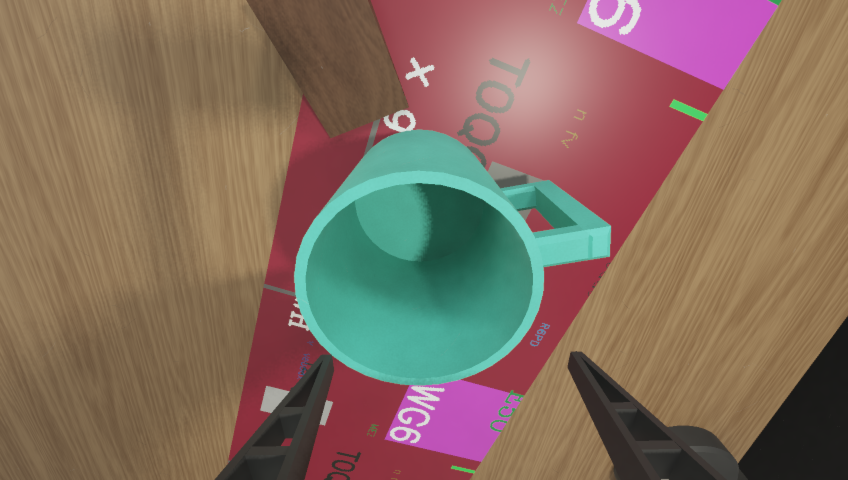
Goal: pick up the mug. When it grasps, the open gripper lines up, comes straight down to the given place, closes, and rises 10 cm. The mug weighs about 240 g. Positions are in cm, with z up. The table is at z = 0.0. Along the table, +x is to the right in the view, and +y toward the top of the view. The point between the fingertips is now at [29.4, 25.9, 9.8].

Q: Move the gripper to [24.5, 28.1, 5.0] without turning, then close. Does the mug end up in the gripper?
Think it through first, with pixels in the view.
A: Open fingertips: [242, 250] and [427, 248]
Their height above the table: 5.0 cm
Way in: clear.
The fingers overlap it by 4.7 cm from their tips.
Width at the pads: 0.5 cm
Once gripped, the pads press on it about 5° from head-on.
Weight: about 240 g
Center of mass: [432, 226], 4.4 cm horizontally from the middle of where it's gripped
The pads can hold that.
Answer: Yes.

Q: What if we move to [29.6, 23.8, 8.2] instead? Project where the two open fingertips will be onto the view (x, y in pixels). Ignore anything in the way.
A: [351, 374] and [549, 372]

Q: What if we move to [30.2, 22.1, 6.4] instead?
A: [372, 372] and [544, 369]

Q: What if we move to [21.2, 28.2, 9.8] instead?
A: [74, 312] and [331, 309]

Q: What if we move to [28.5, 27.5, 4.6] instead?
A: [335, 257] and [512, 255]
